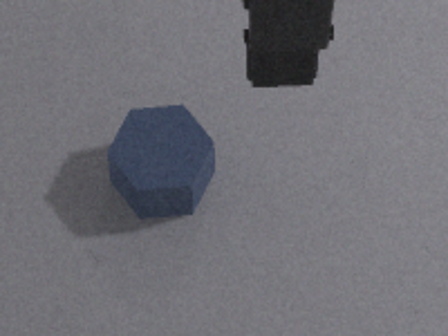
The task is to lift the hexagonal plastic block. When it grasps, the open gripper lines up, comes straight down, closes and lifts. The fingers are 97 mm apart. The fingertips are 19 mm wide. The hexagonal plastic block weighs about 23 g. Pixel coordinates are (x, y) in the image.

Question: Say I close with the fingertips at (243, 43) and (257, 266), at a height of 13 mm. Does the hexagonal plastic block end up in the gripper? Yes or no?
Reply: No
